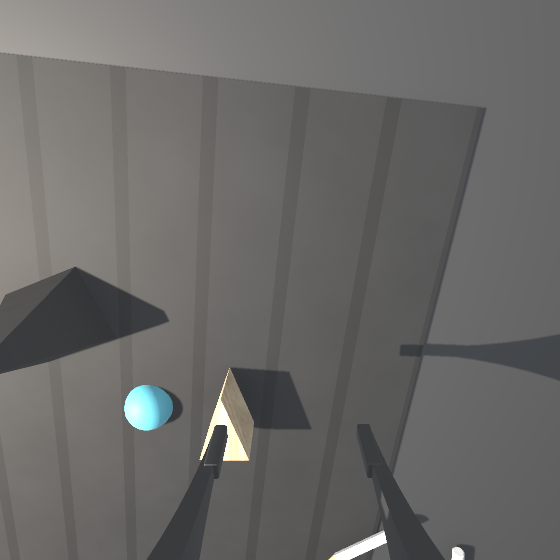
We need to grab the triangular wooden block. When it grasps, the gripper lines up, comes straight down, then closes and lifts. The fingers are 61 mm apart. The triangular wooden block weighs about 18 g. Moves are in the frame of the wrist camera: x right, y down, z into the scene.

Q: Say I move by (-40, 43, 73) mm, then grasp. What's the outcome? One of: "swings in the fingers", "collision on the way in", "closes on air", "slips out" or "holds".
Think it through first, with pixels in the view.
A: Open fingertips: (183, 448) and (273, 447)
Their height above the table: 33 mm
Way in: clear.
The fingers overlap it by 5 mm from their tips.
Width at the pads: 30 mm
Once gripped, the pads press on it about 20° from head-on.
Weight: about 18 g
Center of mass: (227, 421), 10 mm horizontally from the middle of where it's gripped
The pads can hold that.
Answer: holds
